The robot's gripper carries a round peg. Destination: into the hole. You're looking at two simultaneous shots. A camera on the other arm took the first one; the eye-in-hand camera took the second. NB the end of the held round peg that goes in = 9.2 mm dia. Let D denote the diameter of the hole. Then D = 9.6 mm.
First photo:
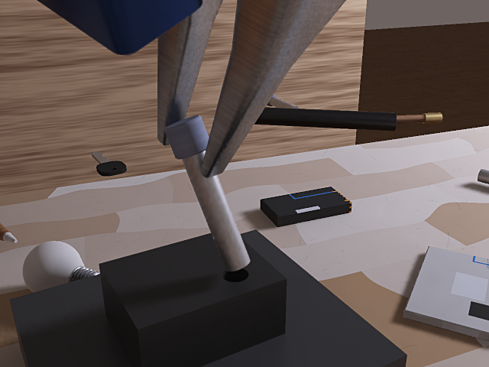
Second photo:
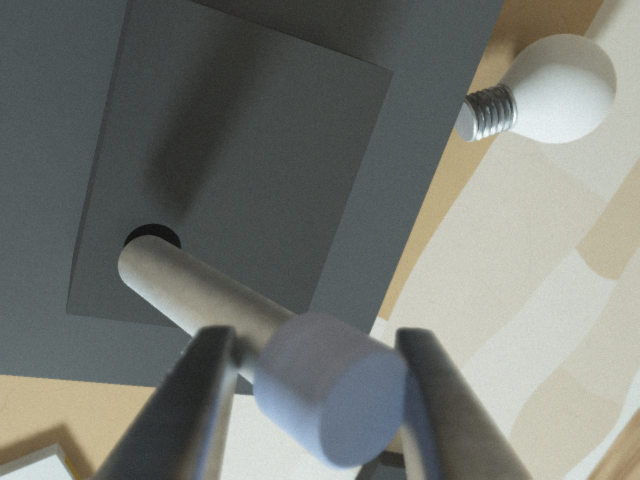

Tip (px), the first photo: [237, 264]
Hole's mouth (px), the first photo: [235, 274]
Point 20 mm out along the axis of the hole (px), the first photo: [234, 224]
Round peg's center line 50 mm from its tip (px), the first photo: [185, 131]
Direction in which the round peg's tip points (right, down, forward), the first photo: [0.34, 0.91, 0.25]
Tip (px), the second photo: [146, 262]
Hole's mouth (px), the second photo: [152, 249]
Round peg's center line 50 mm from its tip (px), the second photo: [344, 395]
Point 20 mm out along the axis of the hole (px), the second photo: [161, 308]
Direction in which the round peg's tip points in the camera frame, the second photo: [-0.61, -0.24, 0.75]
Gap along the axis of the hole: 4.7 mm
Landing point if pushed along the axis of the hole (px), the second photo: [144, 250]
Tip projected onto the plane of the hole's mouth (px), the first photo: [237, 276]

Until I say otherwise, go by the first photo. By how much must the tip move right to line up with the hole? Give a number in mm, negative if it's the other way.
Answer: -1.0

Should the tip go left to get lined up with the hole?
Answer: Yes

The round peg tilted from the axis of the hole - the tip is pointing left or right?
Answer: Right

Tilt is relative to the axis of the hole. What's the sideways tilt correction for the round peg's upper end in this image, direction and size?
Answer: Right, 19°

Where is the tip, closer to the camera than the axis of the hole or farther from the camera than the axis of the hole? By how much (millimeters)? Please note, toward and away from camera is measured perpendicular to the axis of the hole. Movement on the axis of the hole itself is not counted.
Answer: Closer, 0.9 mm

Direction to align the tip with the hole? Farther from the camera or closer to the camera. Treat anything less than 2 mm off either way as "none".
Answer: none

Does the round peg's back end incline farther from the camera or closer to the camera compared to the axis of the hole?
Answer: Farther

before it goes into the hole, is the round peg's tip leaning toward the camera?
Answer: yes
